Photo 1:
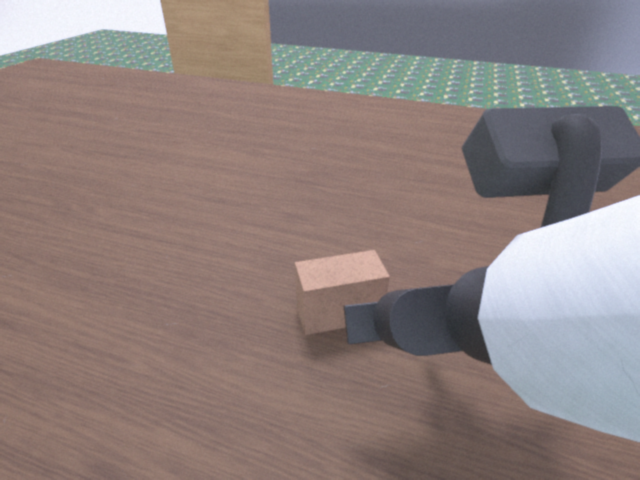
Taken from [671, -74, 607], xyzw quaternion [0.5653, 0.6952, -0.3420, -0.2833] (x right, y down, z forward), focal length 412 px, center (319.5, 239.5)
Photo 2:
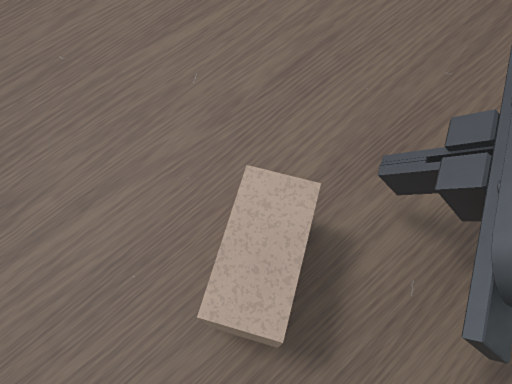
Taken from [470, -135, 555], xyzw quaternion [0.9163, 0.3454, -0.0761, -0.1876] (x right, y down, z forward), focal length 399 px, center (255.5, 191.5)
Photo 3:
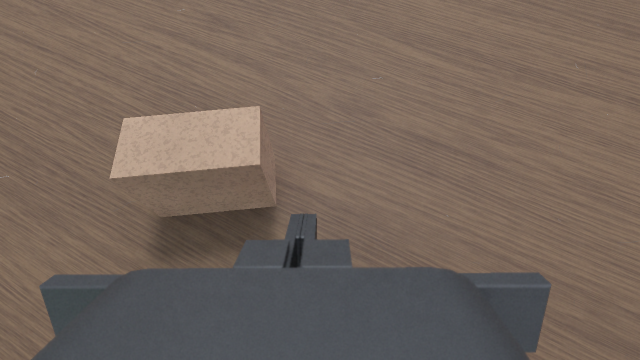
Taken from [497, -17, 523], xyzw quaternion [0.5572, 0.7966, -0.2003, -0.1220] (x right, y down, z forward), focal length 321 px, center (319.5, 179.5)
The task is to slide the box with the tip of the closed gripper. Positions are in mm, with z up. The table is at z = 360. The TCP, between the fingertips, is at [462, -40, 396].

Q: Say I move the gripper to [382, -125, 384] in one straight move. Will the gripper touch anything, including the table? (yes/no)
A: yes
